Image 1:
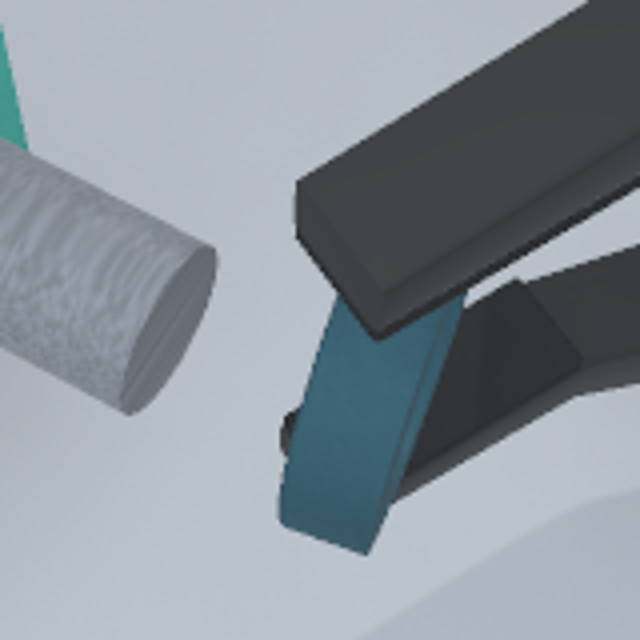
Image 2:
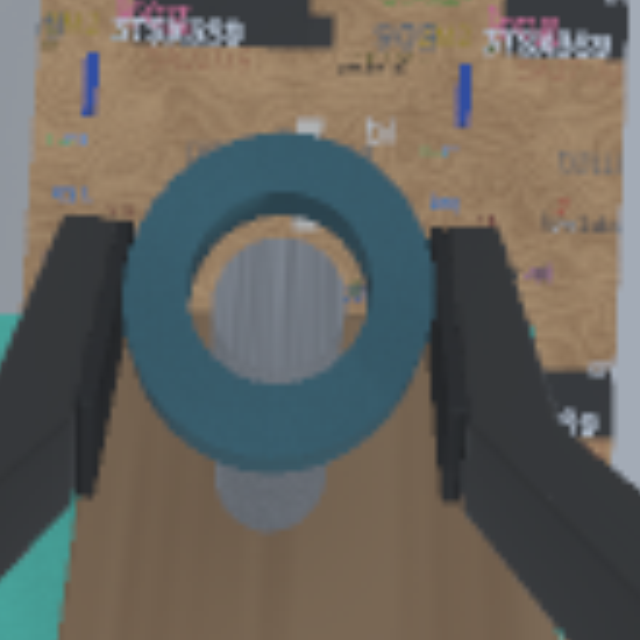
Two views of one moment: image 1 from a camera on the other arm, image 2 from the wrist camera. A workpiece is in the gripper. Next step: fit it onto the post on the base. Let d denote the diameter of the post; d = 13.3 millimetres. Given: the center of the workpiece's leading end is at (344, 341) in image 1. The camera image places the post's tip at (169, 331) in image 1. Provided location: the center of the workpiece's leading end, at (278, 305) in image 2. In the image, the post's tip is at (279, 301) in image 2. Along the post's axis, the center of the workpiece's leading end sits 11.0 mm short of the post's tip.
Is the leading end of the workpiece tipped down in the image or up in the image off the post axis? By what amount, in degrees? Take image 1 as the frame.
Down, 9°

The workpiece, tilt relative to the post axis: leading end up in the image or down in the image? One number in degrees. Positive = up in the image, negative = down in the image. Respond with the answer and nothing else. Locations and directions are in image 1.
-9

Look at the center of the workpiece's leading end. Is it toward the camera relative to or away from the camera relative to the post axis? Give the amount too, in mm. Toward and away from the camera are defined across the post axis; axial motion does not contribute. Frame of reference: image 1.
Away, 2 mm

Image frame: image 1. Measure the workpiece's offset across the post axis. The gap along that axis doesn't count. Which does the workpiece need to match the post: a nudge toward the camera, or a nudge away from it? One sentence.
It needs a nudge toward the camera.

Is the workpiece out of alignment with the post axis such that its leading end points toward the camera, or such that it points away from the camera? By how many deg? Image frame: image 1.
Toward, 4°

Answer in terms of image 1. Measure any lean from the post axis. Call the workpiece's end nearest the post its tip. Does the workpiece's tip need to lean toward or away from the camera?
It needs to lean away from the camera.
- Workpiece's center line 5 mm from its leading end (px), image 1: (411, 364)
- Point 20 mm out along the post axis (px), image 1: (420, 463)
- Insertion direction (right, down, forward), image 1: [-0.86, -0.48, 0.17]
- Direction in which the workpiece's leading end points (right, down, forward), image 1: [-0.93, -0.34, 0.13]
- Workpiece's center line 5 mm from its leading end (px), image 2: (279, 289)
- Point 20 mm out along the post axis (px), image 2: (284, 199)
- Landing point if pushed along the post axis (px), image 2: (276, 357)
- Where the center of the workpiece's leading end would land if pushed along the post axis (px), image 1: (209, 272)

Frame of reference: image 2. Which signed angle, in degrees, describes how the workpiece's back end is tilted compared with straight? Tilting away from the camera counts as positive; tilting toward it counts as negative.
-9°

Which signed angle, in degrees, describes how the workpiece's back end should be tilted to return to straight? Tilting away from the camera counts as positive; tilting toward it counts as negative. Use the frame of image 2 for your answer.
+9°

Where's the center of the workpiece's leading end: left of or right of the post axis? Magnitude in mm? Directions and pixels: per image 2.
0 mm
